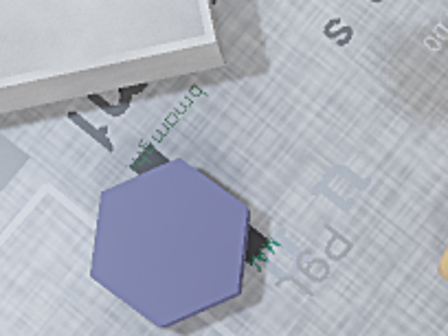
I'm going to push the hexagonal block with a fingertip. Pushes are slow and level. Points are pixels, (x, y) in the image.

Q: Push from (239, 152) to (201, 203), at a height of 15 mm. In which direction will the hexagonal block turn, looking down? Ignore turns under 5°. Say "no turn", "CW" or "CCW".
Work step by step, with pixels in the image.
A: In the image, it goes mostly down.
The center of mass is at (171, 243).
The push's line passes through the center of mass.
Pushing down, through the center of mass, slides it with almost no turn.
Answer: no turn
